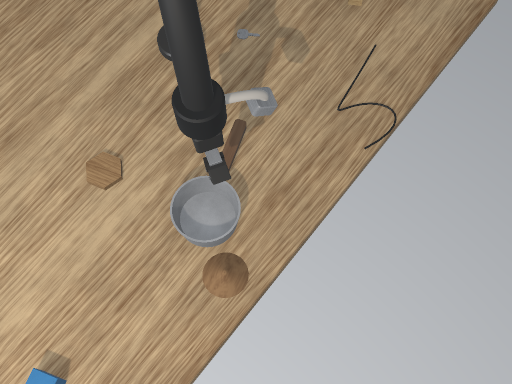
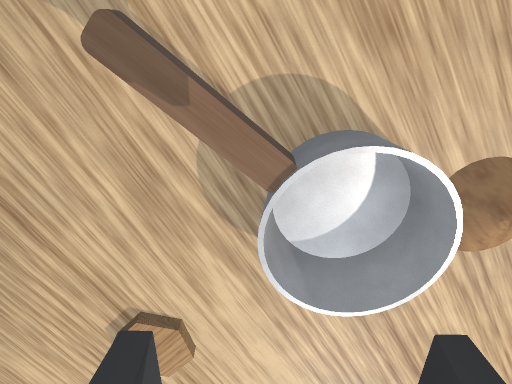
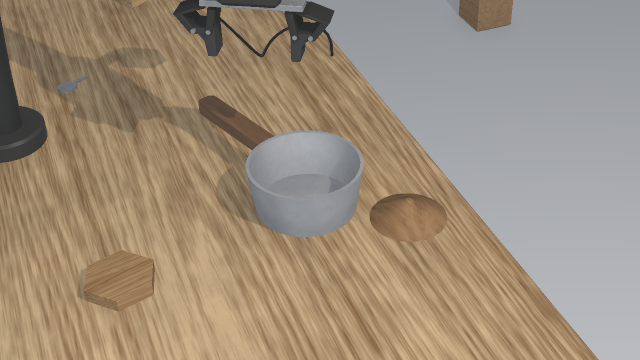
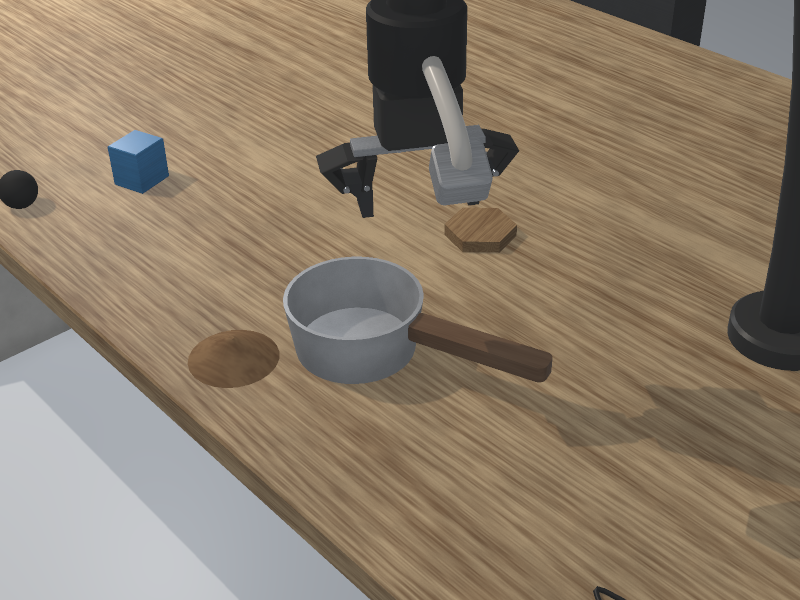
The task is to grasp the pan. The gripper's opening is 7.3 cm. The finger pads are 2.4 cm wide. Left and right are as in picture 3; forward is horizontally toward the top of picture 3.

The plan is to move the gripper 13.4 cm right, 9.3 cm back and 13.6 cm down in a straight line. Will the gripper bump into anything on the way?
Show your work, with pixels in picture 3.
Path of the gripper's tip: (256, 53) to (399, 221)
Height above the table: 15.5 cm to 1.9 cm
After 17.8 cm, a finger hits the pan at (336, 198).
Answer: Yes.
